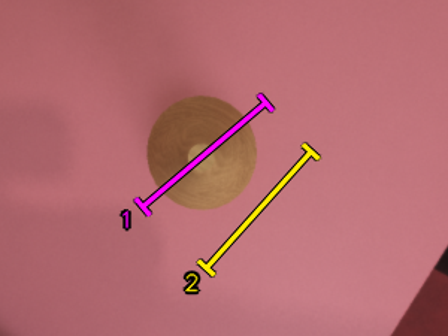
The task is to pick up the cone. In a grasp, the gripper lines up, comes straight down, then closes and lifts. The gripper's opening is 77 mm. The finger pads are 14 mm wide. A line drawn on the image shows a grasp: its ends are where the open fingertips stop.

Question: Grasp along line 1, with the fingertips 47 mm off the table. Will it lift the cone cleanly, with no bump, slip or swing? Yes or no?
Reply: Yes
